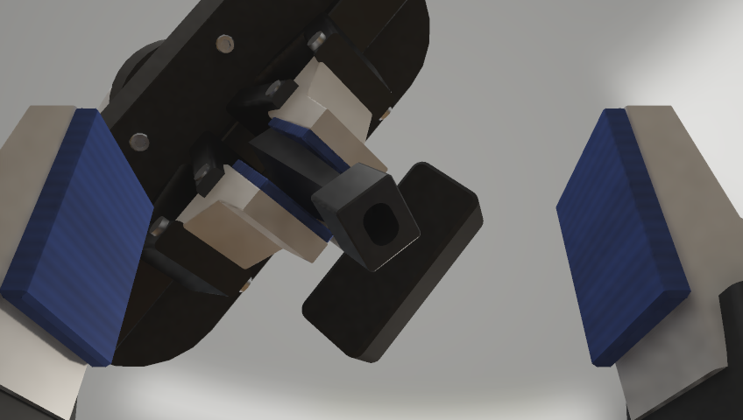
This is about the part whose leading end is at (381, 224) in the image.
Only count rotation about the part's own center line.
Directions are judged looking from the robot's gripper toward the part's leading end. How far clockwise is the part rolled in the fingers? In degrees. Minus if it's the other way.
-17

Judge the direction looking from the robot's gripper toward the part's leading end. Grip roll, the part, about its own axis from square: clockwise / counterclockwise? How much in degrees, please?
Counterclockwise, 17°
